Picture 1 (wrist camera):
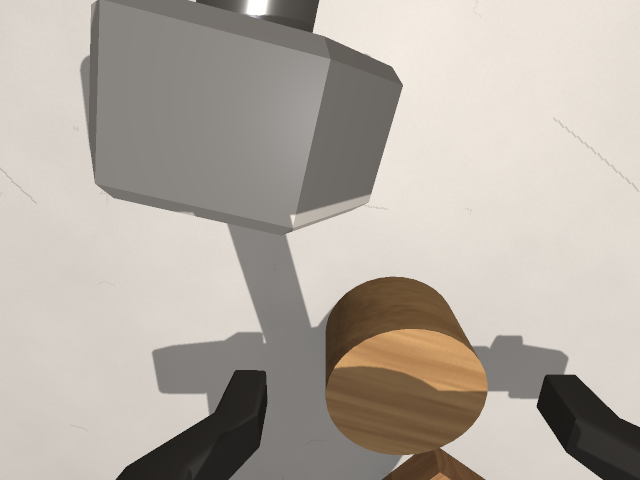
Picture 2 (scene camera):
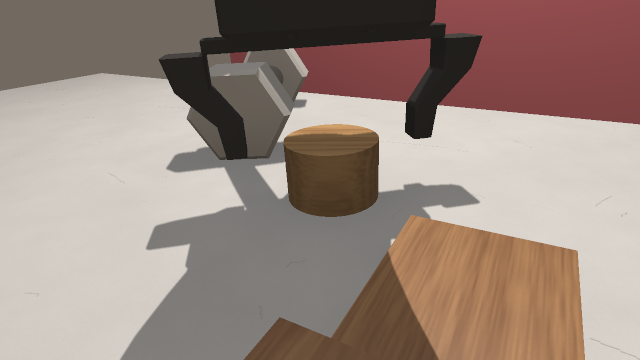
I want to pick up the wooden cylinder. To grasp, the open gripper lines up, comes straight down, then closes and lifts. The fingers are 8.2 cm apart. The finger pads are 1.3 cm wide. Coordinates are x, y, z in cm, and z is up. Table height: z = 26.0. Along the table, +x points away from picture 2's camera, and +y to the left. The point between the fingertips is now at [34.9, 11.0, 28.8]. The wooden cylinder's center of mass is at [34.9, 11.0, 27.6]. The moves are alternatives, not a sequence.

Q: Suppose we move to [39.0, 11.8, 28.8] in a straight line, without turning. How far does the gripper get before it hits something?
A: All the way

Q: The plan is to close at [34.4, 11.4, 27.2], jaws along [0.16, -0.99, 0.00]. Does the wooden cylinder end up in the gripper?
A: Yes.

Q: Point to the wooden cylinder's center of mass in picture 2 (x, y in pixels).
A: [332, 167]

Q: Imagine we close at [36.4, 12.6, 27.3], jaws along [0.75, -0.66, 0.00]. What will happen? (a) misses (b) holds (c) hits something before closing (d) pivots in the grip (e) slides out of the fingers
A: e

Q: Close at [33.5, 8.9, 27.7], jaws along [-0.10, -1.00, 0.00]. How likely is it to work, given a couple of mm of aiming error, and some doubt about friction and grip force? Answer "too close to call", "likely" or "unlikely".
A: unlikely

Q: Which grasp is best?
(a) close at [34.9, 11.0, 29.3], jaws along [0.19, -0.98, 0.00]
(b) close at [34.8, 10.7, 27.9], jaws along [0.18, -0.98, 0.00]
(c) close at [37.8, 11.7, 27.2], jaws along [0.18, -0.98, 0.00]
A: (b)

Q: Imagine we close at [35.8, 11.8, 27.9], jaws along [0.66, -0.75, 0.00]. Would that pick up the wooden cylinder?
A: Yes.

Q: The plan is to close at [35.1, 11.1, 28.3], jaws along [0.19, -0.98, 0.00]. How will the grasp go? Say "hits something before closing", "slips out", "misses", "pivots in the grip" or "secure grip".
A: secure grip

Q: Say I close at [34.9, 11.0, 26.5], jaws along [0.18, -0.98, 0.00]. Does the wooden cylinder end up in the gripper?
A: Yes.

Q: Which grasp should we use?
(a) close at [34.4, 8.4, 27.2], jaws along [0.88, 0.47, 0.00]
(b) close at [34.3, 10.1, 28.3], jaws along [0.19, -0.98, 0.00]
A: (b)

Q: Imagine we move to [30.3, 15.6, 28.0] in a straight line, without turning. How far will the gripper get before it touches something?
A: About 2.2 cm

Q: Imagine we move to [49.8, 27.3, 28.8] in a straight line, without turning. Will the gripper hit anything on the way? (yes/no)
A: yes
